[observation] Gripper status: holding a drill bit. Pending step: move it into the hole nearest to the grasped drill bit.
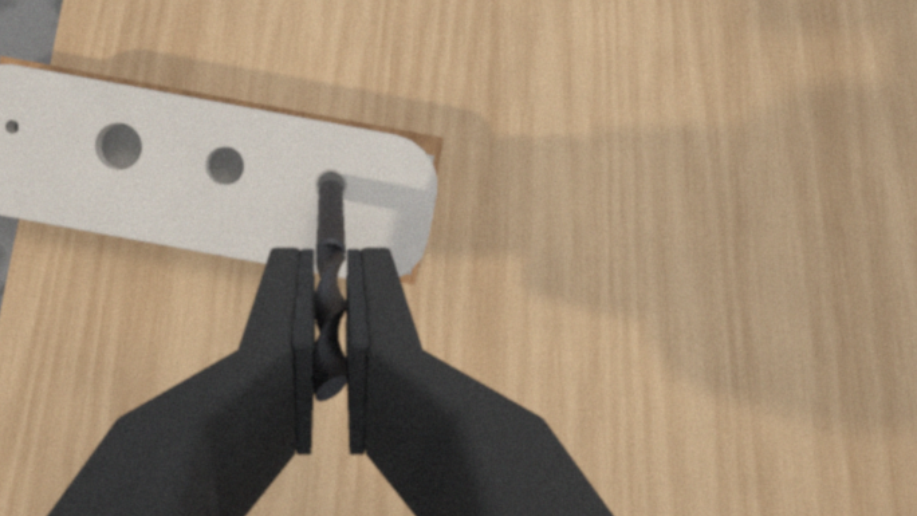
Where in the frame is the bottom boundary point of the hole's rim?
x=330, y=199
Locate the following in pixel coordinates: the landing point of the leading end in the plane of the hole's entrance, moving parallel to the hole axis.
x=330, y=189
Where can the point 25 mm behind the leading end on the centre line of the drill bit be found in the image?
x=330, y=239
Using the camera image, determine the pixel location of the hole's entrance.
x=330, y=185
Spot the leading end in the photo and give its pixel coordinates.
x=330, y=190
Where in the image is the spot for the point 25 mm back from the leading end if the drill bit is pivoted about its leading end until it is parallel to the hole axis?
x=329, y=198
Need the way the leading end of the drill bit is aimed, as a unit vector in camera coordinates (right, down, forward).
[0.00, -0.43, 0.90]
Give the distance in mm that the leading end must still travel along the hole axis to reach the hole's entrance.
Hard to tell from nearly end-on: about 0 to 7 mm. A look from the side would settle it.
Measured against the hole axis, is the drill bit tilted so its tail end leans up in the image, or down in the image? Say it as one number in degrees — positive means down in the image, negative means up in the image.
+21.4
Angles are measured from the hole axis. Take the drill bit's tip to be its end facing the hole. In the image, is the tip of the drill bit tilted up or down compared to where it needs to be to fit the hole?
up
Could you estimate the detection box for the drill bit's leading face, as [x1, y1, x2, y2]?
[320, 181, 340, 198]
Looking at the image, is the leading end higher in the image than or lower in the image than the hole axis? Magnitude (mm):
1.0 mm lower
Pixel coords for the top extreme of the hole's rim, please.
x=330, y=171
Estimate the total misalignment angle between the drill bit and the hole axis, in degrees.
21.4
